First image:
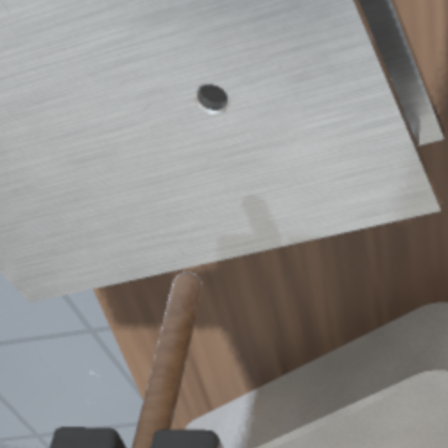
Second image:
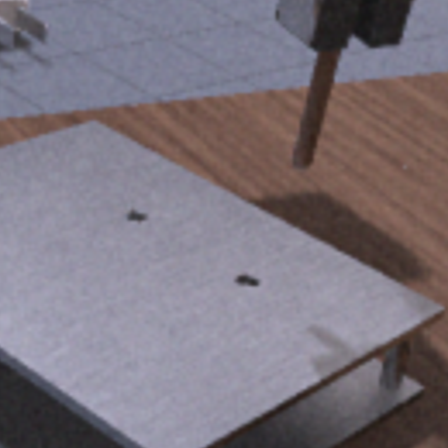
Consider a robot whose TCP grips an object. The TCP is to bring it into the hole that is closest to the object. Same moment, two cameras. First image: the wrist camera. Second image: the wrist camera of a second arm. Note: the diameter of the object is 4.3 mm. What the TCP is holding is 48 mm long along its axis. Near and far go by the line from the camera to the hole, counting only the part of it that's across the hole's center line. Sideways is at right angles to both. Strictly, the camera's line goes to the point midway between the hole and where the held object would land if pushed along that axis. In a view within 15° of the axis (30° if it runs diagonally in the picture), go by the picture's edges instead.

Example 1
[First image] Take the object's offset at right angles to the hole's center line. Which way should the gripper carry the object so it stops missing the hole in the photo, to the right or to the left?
It should carry it to the left.
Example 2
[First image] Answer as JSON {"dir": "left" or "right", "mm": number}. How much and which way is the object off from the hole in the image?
{"dir": "right", "mm": 4.2}
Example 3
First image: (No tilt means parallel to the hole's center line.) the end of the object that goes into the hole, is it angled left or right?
left
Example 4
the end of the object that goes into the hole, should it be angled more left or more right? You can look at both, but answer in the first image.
right
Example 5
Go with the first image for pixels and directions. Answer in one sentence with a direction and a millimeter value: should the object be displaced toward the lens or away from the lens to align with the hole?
It should be displaced 7.9 mm toward the lens.
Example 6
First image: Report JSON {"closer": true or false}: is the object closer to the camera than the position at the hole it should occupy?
{"closer": false}
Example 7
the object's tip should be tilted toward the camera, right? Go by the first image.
no
